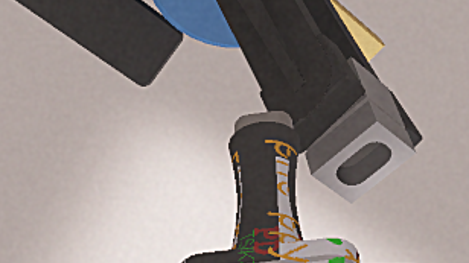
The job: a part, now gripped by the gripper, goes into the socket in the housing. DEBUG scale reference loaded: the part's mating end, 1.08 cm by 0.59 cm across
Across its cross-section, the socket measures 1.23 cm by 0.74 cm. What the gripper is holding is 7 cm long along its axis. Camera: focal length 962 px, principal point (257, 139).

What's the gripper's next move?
Tilt the part's rear end 7° right and 3° to the far side, pivoting on its tip. Roll it 36° counterclockwise, as seen from its rear end. Shift the part 16.3 mm right and 20.6 mm to the far side. Then slide it straight in.

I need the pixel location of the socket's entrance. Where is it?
(363, 164)

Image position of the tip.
(263, 124)

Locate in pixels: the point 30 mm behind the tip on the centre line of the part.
(267, 235)

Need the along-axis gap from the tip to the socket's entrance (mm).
3.7 mm

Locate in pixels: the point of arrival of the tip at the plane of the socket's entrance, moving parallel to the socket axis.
(260, 112)

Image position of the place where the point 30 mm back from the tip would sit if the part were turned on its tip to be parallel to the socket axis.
(291, 236)
